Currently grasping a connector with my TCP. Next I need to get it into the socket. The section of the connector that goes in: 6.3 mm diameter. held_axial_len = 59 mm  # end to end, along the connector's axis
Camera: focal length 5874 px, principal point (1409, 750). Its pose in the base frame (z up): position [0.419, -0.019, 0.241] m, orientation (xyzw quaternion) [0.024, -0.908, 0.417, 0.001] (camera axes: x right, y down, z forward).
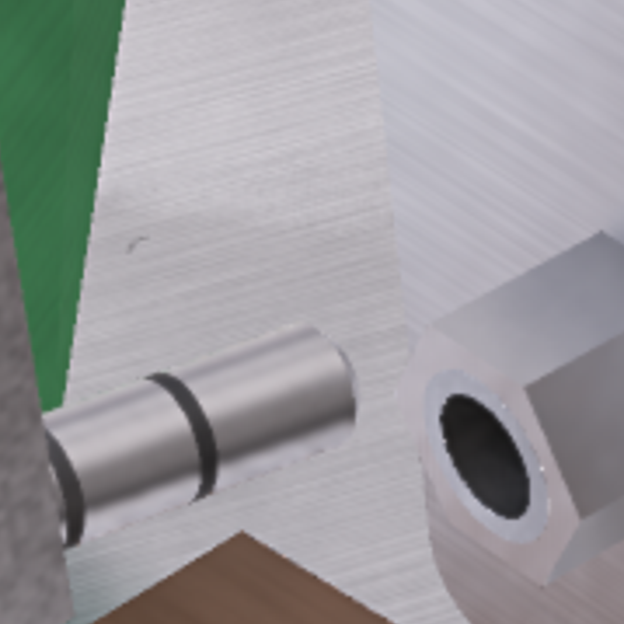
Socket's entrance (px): (485, 456)
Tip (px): (332, 379)
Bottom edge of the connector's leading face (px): (351, 420)
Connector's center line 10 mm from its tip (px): (161, 442)
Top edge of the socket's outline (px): (451, 395)
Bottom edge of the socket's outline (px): (520, 517)
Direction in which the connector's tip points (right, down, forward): [0.70, -0.34, 0.62]
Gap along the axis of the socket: 0.0051 m
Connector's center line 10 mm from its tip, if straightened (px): (167, 468)
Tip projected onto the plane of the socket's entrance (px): (414, 335)
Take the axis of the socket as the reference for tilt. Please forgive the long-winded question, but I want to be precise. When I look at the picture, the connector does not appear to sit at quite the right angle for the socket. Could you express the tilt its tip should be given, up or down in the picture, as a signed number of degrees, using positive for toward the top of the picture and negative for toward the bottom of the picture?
+7°
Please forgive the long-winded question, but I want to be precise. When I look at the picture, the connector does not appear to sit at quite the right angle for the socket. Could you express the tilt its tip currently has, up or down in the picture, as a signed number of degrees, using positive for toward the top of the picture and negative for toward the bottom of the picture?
-7°
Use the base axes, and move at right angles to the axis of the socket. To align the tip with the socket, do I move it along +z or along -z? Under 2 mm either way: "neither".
-z
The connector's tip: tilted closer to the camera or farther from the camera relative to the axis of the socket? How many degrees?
4 degrees farther
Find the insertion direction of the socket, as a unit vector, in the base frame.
[-0.66, -0.75, 0.00]
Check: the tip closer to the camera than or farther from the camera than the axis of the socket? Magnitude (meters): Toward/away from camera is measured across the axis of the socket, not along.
0.0002 m farther
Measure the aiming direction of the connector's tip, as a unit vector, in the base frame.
[-0.68, -0.73, -0.13]
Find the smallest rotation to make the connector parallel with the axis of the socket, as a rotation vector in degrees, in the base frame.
[-6, 5, 2]
